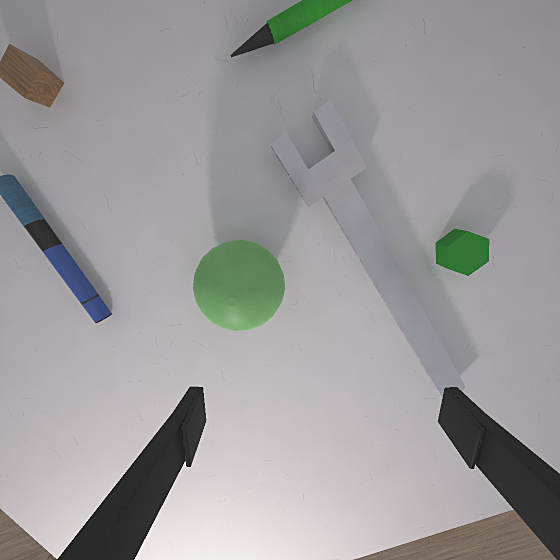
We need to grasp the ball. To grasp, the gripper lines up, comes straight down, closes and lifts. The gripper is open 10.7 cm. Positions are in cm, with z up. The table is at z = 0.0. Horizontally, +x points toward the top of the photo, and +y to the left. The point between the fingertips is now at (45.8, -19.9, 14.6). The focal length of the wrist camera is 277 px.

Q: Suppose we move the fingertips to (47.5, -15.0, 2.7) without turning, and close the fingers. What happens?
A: It's held firmly, and lifts cleanly.

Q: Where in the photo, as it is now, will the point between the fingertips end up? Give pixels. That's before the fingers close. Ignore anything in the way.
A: (246, 286)

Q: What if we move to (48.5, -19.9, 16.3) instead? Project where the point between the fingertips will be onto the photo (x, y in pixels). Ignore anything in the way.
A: (332, 375)

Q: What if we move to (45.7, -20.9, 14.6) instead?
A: (345, 405)

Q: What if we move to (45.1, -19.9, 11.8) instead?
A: (314, 377)

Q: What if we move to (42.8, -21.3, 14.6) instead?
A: (348, 454)
